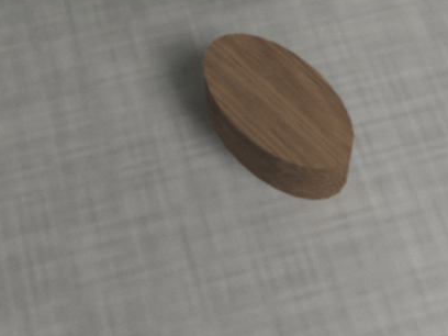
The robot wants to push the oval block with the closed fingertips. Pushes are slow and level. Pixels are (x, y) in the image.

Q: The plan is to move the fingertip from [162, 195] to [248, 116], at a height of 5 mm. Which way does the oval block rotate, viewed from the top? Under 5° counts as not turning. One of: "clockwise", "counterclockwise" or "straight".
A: clockwise
